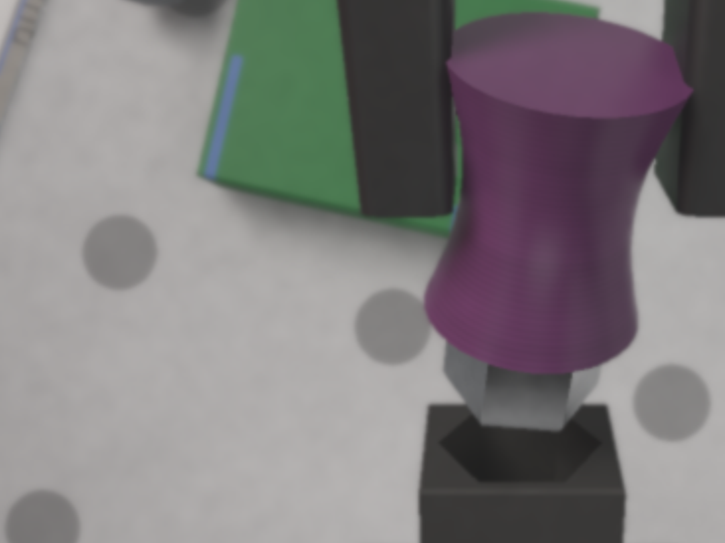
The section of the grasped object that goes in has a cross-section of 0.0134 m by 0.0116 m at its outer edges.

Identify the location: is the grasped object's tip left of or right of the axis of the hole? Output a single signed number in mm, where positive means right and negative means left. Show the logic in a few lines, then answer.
Leading end at [519, 383], hole at [519, 442]
Gap along the axis ≈ 7.1 mm
Pushed straight in, it lands at [518, 454]
Its miss has a component of 0.9 px left
Scale that way ≈ 11.19 px/mm
Offset = 0.9 / 11.19 = 0.1 mm
=> -0.1
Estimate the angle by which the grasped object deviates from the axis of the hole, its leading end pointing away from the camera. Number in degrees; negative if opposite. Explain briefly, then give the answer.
If it were straight, the grasped object would be seen about 62° from end-on
It's seen about 49° from end-on
Its back end leans 62 - 49 = 13° toward the camera, so its leading end points away from the camera
=> 13
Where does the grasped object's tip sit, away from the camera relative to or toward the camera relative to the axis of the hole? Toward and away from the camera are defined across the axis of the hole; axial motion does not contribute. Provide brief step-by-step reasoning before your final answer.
Leading end at [519, 383], hole at [519, 442]
Gap along the axis ≈ 7.1 mm
Pushed straight in, it lands at [518, 454]
Its miss has a component of 11.7 px toward the camera
Scale that way ≈ 5.86 px/mm
Offset = 11.7 / 5.86 = 2.0 mm
=> toward
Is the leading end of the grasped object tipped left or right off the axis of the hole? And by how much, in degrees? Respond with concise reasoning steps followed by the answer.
Leading end at [519, 383]
20 mm back along its center line: [550, 183]
If it were straight, that would be at [522, 157]
The difference has a component of 27.7 px right
At about 13.06 px/mm, that's 27.7 / 13.06 = 2.1 mm
Its back end leans asin(2.1 / 20) = 6° that way, so its leading end points left
=> 6° left
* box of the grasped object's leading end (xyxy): [450, 340, 589, 430]
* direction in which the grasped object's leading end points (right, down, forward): [-0.10, 0.79, 0.61]
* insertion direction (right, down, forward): [0.00, 0.91, 0.41]
